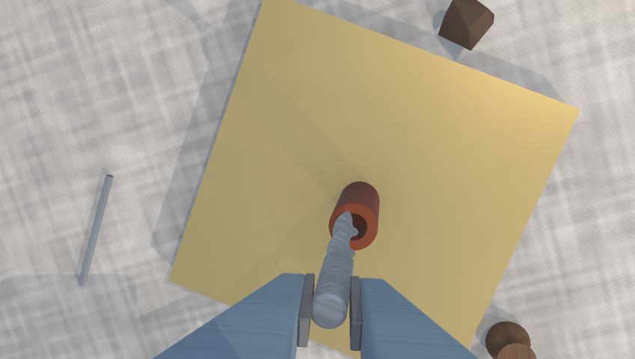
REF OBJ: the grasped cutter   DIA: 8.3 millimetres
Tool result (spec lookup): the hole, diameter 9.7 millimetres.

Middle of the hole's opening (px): (353, 227)
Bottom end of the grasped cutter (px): (347, 222)
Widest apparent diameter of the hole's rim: 28 px
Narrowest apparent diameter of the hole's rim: 27 px
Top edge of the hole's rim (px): (353, 213)
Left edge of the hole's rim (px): (339, 226)
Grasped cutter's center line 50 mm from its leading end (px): (335, 278)
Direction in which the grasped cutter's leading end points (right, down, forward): [0.11, -0.20, 0.97]
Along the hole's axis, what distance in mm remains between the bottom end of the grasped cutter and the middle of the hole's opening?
Hard to tell when looking along the axis: roughly 0 to 10 mm. A side view would settle it.
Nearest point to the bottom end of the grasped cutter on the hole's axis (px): (352, 229)
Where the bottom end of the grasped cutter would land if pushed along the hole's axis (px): (347, 220)
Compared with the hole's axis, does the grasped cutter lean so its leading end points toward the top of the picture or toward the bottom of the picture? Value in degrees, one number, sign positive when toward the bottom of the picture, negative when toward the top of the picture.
-3
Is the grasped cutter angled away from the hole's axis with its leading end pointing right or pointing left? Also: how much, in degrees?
Left, 1°
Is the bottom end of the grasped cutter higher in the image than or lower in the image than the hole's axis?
Higher
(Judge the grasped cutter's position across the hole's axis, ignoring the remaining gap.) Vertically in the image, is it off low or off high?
High
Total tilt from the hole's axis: 3°
